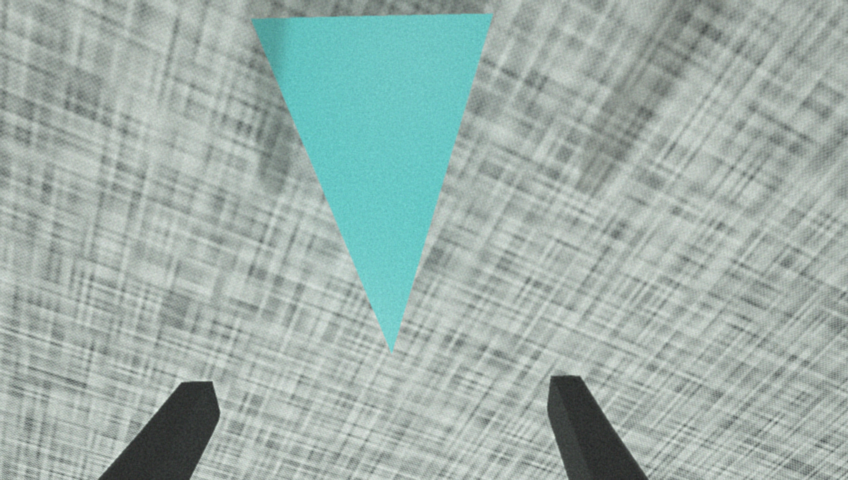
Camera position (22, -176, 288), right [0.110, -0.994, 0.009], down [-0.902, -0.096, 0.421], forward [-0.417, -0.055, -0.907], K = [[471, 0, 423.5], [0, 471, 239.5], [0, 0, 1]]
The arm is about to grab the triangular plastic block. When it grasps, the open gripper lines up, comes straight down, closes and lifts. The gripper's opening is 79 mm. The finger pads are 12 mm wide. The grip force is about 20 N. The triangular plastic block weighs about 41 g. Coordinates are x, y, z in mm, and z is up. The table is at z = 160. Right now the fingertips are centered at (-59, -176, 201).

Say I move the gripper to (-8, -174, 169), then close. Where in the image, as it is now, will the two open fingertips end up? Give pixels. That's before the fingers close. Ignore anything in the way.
(246, 149) and (557, 145)

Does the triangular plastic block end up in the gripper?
Yes.

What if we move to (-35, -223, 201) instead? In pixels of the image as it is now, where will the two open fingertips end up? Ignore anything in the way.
(425, 330) and (780, 324)

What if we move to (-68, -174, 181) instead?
(241, 367) and (520, 363)

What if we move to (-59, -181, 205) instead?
(234, 408) and (574, 403)
